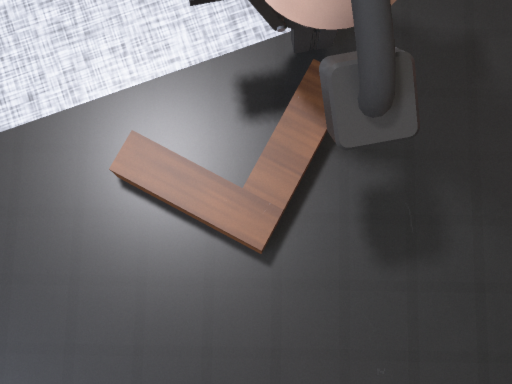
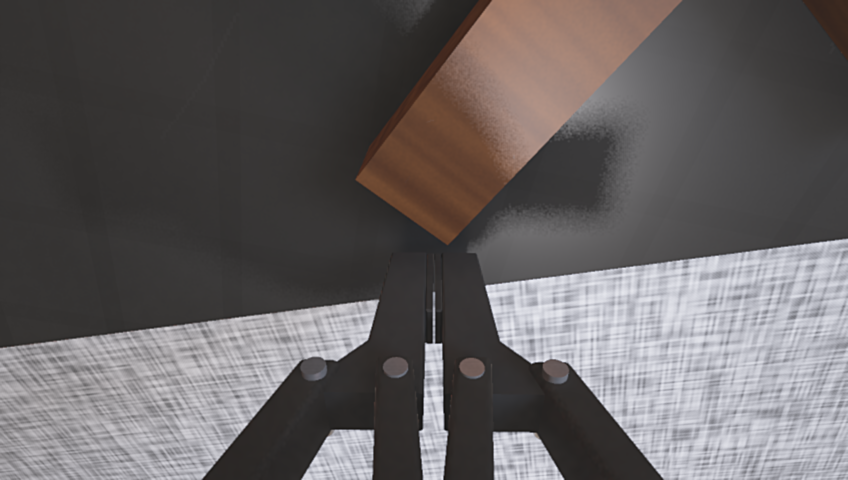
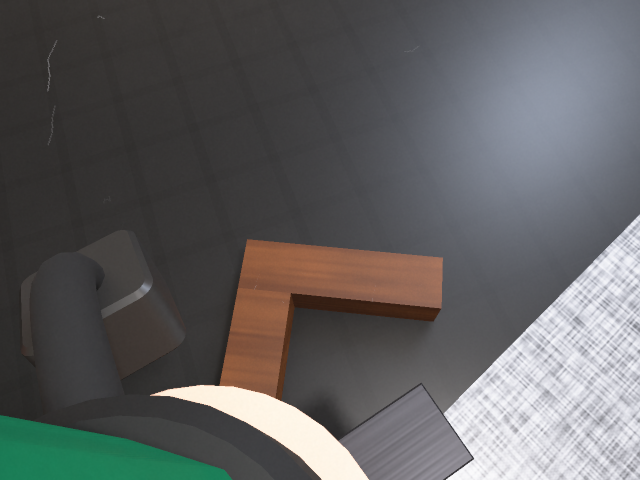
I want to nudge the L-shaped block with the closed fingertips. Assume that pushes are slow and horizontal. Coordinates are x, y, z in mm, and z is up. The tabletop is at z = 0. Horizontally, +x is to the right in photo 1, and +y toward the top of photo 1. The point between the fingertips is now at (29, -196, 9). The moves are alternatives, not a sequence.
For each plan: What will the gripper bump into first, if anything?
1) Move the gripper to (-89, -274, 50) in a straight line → Nothing
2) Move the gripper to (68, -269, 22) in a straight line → The L-shaped block
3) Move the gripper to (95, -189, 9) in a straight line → Nothing
